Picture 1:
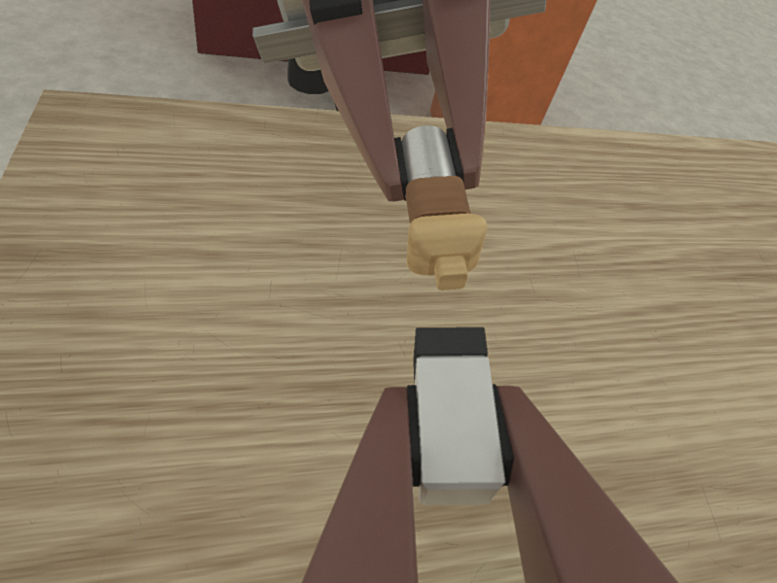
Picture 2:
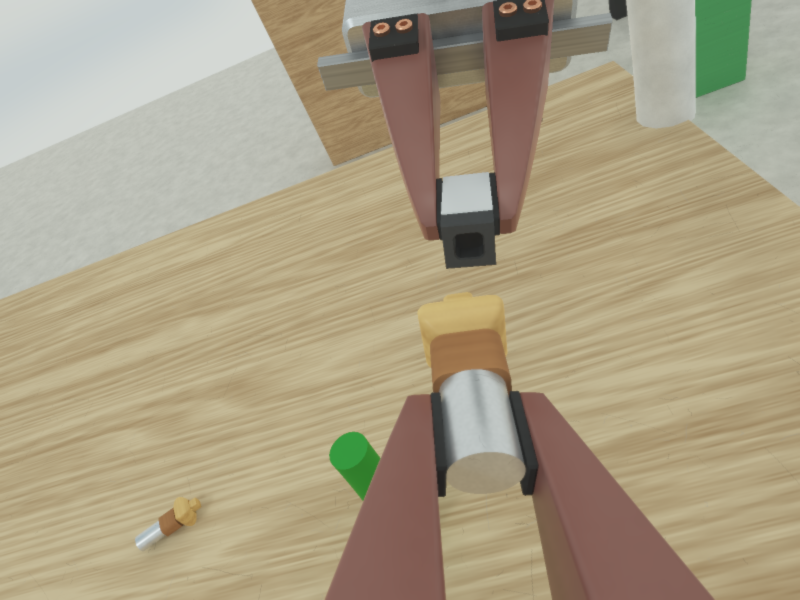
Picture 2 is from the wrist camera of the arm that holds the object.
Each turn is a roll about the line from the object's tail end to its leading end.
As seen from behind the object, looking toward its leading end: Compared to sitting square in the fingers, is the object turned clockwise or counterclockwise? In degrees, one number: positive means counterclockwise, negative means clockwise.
8

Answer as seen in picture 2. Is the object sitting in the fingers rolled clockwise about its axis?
no

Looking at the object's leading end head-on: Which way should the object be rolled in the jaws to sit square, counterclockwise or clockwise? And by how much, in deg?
counterclockwise, 8°
